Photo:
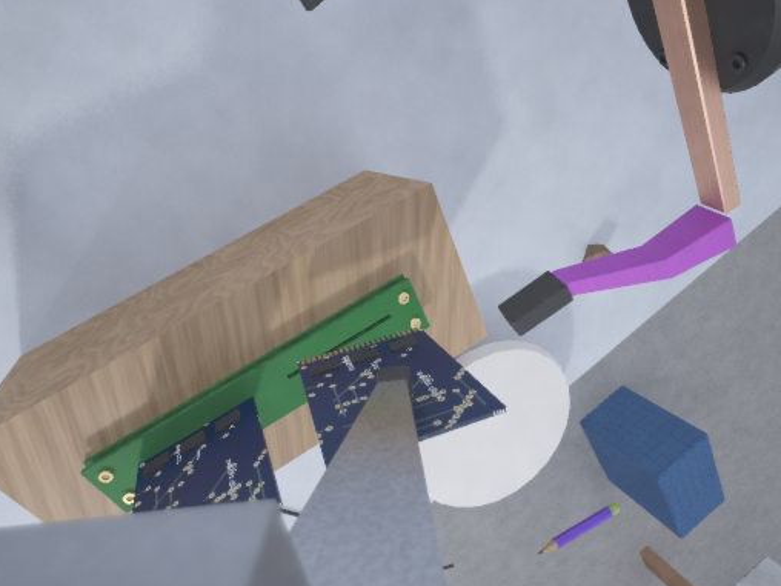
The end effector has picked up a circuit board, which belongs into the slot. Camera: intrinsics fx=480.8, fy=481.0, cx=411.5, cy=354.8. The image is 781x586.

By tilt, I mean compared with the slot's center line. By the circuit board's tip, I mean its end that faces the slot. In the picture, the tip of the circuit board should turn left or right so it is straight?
left
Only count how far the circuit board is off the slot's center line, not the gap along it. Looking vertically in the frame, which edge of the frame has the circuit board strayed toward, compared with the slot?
The top edge
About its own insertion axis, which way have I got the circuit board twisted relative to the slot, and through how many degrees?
Clockwise, through 15 degrees.
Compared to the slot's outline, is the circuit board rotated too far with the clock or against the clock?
with
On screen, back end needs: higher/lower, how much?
Lower, 3°
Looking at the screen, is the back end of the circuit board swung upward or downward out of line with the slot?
upward
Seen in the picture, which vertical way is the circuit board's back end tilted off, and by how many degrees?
Up, 3°
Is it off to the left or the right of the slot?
right
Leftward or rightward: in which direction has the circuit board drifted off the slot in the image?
Rightward
